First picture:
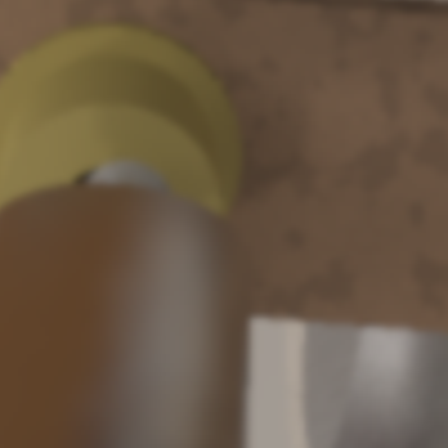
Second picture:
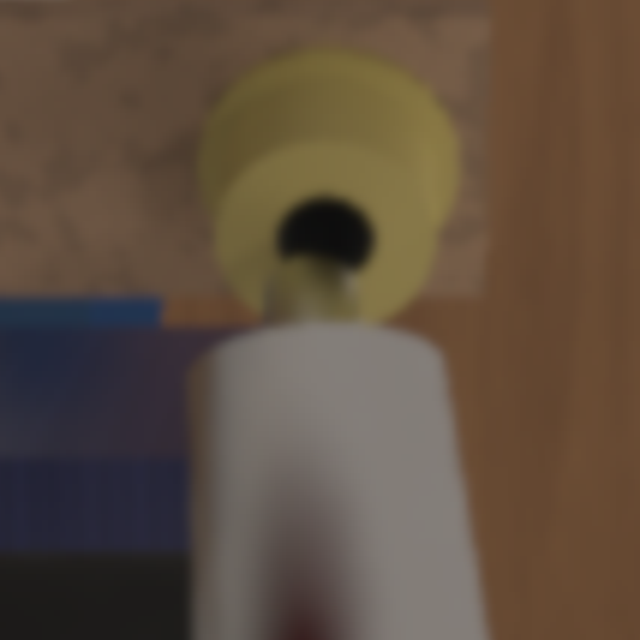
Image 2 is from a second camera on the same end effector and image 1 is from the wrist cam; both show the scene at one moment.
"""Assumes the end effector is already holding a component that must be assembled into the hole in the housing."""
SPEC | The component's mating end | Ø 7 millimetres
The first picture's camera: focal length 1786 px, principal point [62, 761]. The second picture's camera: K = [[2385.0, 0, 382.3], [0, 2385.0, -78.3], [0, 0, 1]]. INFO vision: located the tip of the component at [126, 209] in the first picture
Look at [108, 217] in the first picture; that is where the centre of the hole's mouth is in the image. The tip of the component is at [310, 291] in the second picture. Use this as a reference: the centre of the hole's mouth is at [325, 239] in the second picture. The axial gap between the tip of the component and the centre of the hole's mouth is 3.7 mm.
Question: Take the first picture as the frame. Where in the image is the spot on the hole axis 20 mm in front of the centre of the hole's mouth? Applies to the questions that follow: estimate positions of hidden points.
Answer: [107, 341]
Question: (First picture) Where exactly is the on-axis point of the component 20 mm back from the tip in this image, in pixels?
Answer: [105, 305]
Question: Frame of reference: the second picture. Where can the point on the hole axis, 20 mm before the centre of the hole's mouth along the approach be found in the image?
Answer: [319, 393]
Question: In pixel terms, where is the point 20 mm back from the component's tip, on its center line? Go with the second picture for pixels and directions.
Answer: [325, 476]
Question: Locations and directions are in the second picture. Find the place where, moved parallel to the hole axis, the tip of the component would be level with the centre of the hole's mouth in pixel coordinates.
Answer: [311, 264]
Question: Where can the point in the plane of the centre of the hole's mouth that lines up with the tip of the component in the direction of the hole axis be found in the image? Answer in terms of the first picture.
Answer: [126, 189]
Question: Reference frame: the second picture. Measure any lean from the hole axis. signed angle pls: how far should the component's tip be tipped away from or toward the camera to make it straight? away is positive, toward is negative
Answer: +5.4°
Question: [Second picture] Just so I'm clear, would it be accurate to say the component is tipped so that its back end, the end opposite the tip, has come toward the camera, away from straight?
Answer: No
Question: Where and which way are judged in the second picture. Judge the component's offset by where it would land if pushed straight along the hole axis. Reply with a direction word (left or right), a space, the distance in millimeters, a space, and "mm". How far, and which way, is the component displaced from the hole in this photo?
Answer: left 1.0 mm
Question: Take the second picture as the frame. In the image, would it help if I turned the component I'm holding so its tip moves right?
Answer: Yes
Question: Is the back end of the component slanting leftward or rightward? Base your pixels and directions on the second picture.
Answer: It slants rightward.
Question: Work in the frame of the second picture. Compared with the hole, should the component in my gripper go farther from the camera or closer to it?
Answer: It should go closer to the camera.
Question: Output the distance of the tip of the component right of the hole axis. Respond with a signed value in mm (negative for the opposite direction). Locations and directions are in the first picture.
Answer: 1.3
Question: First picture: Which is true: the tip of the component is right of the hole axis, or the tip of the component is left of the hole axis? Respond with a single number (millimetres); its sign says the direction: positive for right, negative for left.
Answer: 1.3
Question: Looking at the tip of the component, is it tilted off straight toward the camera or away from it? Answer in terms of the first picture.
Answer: Away
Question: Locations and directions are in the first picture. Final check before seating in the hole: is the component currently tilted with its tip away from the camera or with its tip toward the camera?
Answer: It is tilted with its tip 6.0° away from the camera.
